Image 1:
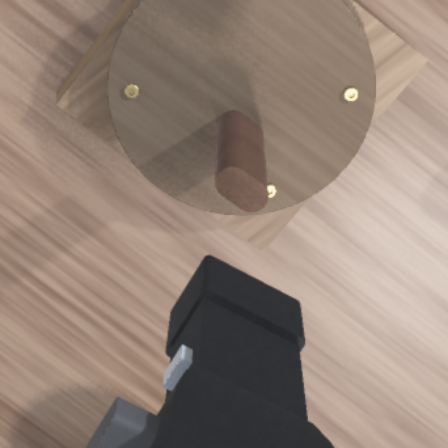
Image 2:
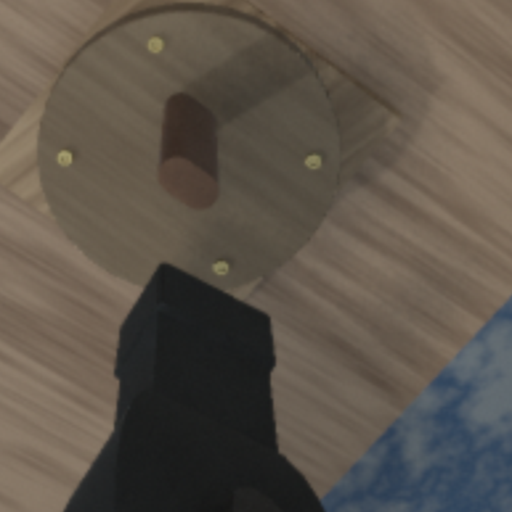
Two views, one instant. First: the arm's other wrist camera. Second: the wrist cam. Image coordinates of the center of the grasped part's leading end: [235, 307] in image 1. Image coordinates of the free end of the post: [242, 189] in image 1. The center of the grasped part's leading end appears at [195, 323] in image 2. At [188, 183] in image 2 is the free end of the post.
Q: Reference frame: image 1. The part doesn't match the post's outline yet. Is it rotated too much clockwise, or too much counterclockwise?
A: It's rotated too much counterclockwise.

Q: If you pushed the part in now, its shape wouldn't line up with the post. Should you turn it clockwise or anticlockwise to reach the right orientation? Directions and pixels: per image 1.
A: Turn it clockwise.

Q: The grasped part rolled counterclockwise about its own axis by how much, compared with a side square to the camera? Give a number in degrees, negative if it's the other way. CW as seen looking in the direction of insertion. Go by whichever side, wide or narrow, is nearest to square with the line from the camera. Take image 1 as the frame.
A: -29.9

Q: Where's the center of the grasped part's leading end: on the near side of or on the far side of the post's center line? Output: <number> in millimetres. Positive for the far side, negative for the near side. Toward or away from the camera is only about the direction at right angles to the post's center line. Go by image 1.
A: 0

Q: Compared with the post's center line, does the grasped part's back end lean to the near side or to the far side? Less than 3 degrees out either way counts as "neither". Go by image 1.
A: neither
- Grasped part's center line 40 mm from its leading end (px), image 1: [235, 445]
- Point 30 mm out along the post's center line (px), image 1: [242, 243]
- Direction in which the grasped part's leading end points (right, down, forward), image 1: [-0.01, -0.26, 0.97]
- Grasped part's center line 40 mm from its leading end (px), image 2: [194, 481]
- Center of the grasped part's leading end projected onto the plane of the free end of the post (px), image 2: [196, 185]
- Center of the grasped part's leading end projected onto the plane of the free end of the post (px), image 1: [235, 188]

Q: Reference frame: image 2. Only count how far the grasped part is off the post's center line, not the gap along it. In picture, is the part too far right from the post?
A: Yes

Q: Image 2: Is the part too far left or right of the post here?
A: right
